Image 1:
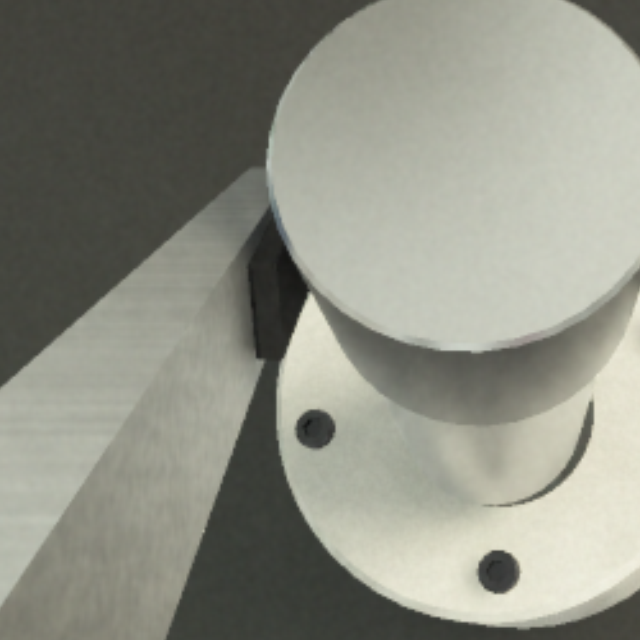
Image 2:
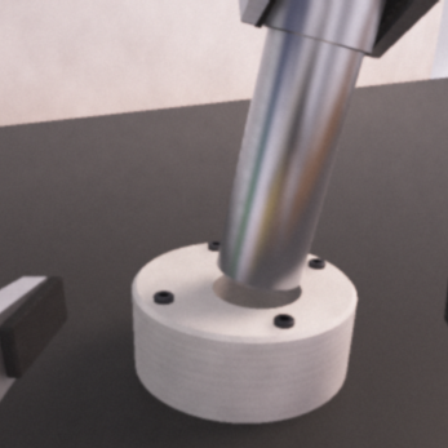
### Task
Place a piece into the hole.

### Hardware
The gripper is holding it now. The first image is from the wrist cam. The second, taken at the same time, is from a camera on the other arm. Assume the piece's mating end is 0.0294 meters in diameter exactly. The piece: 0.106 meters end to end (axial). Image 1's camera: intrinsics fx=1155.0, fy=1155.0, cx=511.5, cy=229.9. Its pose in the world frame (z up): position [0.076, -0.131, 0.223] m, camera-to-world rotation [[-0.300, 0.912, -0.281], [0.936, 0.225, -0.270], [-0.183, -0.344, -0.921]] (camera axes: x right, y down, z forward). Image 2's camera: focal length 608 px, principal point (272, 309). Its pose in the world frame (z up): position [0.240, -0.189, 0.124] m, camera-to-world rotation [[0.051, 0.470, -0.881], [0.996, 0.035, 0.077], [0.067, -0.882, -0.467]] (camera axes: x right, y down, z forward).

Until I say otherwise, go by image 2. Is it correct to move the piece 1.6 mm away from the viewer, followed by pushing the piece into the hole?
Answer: Not yet. Tilt the piece's upper end 10 deg to the left and 4 deg toward the viewer, pivoting on its tip. Then make that move, and slide it straight in.
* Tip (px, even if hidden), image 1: (492, 416)
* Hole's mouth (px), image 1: (503, 413)
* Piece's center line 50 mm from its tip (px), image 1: (485, 336)
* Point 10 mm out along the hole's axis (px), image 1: (491, 401)
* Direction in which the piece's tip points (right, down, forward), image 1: [0.00, 0.35, 0.94]
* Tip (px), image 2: (257, 276)
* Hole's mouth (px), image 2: (257, 288)
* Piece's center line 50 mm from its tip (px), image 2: (294, 129)
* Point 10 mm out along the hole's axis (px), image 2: (259, 261)
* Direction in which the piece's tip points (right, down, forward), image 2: [-0.24, 0.89, 0.39]
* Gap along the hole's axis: 5.2 mm
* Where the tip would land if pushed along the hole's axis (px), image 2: (256, 290)
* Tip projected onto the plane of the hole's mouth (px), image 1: (498, 422)

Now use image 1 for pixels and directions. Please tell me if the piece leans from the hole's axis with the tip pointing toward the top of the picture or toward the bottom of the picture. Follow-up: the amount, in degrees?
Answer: 0 deg
